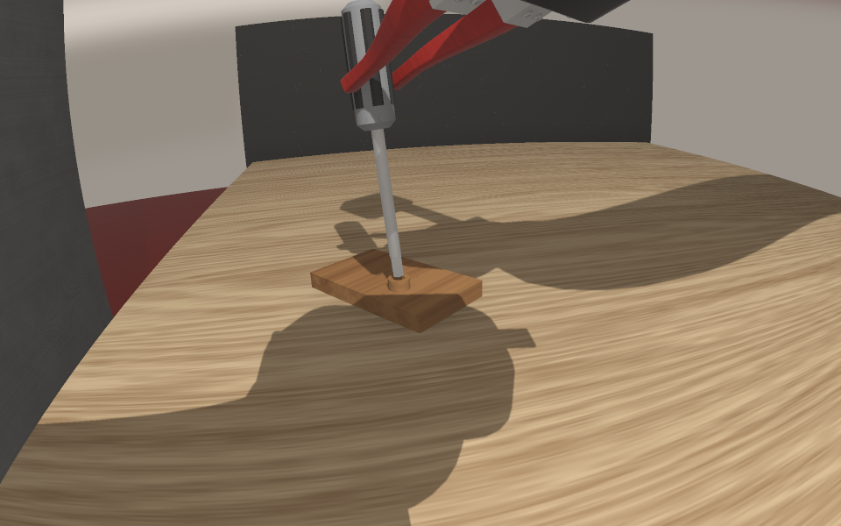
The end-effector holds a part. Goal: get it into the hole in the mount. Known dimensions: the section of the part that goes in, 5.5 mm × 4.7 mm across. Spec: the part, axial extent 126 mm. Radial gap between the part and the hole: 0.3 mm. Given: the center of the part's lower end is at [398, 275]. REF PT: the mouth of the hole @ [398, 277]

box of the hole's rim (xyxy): [392, 275, 404, 280]
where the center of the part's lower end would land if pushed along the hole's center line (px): [398, 278]
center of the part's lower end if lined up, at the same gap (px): [398, 274]
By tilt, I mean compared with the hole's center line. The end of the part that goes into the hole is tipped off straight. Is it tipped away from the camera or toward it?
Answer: toward
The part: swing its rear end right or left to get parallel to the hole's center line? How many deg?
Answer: 5° right
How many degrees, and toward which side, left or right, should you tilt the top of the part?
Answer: 5 degrees, right
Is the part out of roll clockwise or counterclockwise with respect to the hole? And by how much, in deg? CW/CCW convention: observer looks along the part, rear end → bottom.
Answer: Hard to tell from this view: somewhere between 16° clockwise and 24° counterclockwise. I'd look again from closer, or from another side.
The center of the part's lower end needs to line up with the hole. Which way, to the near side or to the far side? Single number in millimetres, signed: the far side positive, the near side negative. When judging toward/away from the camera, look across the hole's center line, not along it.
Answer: +1.4
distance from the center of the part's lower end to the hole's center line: 1.4 mm
